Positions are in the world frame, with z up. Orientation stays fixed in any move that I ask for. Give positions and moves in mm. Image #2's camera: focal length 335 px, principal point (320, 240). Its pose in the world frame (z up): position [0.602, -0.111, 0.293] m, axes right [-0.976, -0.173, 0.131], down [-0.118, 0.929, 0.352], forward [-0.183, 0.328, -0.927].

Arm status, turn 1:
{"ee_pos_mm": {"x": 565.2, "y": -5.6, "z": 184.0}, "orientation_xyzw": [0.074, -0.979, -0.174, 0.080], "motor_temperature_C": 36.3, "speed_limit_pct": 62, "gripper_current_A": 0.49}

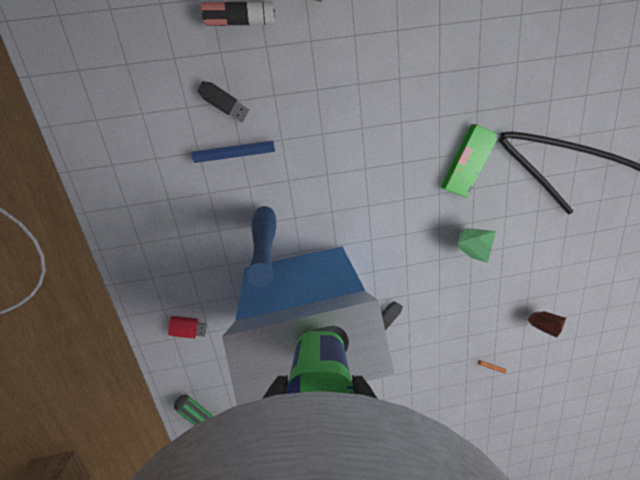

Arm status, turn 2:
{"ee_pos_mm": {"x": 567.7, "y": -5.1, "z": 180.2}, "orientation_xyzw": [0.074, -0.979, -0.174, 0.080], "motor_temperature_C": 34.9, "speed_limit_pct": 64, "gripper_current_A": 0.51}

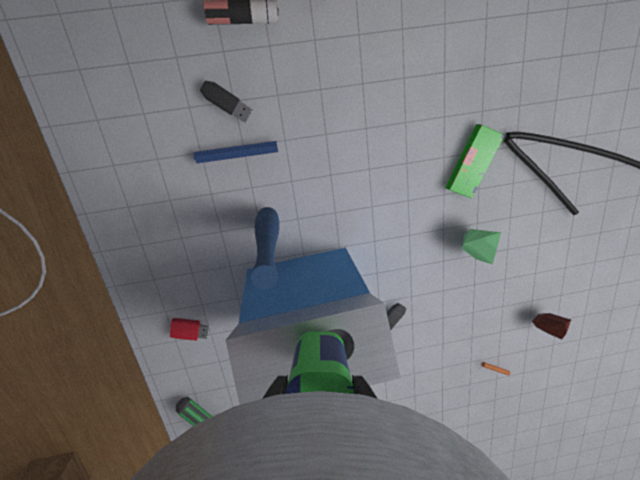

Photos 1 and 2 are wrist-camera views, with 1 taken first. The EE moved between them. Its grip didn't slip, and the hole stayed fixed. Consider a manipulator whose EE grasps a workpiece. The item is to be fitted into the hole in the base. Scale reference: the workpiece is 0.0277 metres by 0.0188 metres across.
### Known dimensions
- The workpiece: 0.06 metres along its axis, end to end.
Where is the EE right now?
{"x": 567.7, "y": -5.1, "z": 180.2}
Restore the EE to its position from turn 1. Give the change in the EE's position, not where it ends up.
{"x": -2.5, "y": -0.5, "z": 3.8}
